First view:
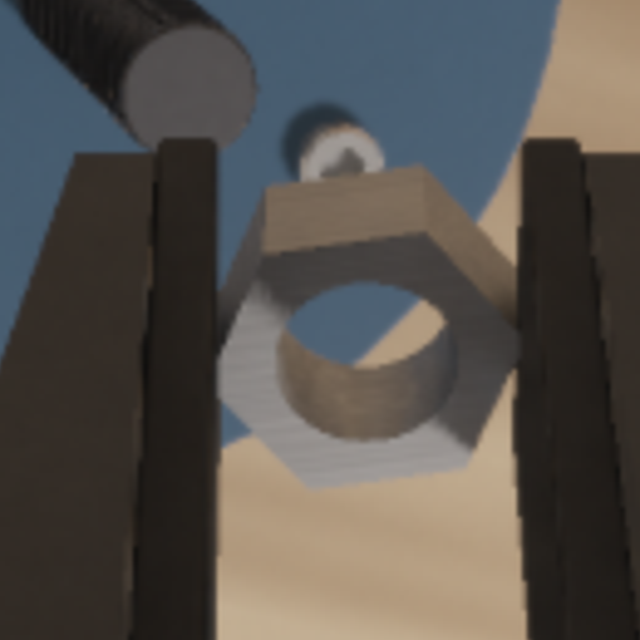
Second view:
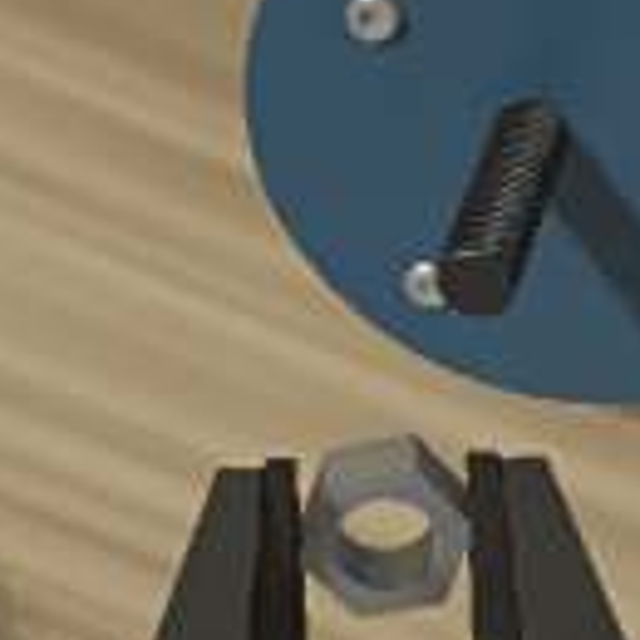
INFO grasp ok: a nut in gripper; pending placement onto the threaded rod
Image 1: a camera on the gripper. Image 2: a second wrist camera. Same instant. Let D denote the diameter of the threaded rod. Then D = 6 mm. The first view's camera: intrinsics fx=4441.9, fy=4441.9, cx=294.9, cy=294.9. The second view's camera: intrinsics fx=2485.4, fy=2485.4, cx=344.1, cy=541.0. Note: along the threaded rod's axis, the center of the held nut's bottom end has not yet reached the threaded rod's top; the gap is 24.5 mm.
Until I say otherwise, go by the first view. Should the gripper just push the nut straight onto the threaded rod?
Not yet. Swing the nut's back end 15 deg right and 13 deg up in the image, pivoting on its leading end. Move the nut 1.2 mm up in the image. Then slide it straight on.
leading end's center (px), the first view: (364, 289)
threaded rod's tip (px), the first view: (189, 93)
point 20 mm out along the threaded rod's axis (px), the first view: (328, 223)
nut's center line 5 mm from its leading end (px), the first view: (366, 361)
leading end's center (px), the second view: (385, 505)
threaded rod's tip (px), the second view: (473, 286)
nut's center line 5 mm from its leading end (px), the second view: (386, 545)
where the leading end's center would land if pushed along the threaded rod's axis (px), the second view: (473, 272)
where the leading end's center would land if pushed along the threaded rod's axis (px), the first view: (190, 121)
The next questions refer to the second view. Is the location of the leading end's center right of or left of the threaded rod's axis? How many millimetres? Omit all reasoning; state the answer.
0.4 mm left
